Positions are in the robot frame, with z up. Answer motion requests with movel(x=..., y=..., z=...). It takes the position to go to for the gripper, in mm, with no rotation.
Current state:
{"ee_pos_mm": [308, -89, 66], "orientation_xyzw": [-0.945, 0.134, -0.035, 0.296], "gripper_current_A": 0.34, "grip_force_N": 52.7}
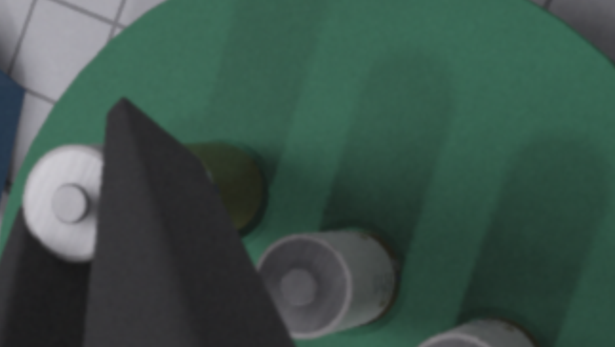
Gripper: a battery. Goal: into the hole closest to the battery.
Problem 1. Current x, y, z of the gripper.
[308, -89, 66]
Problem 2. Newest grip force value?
52.7 N
